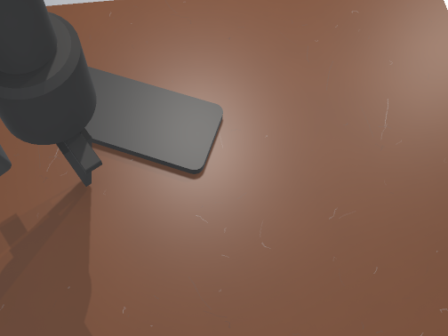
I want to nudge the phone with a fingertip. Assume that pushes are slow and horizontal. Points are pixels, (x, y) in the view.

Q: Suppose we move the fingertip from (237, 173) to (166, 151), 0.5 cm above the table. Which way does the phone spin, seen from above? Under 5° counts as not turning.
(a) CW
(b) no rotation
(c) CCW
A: a
